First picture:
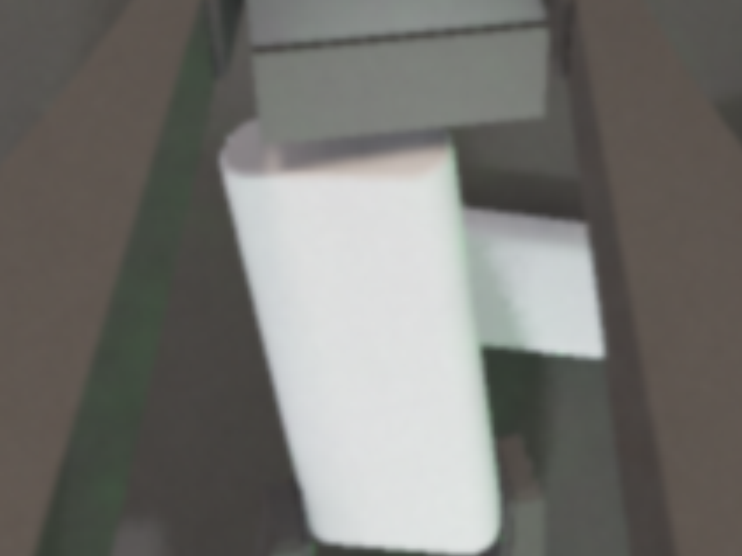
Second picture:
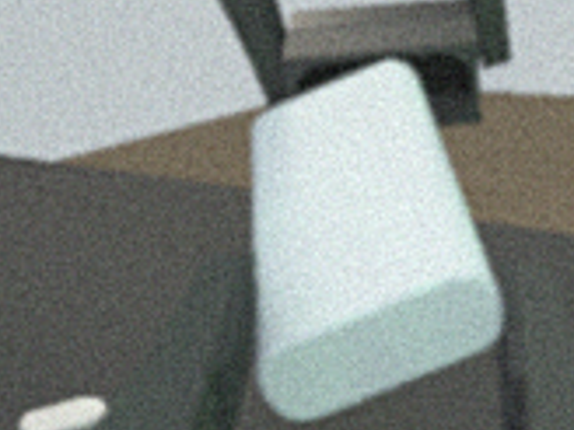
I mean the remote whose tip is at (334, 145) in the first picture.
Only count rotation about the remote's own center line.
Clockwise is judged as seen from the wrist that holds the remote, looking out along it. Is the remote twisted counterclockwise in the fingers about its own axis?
yes
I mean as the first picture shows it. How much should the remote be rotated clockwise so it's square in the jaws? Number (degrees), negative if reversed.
-23
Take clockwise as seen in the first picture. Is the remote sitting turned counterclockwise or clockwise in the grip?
clockwise
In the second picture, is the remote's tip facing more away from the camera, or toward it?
away
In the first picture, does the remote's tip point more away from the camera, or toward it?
toward
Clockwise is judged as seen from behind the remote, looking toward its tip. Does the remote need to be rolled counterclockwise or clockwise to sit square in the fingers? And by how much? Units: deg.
clockwise, 23 deg
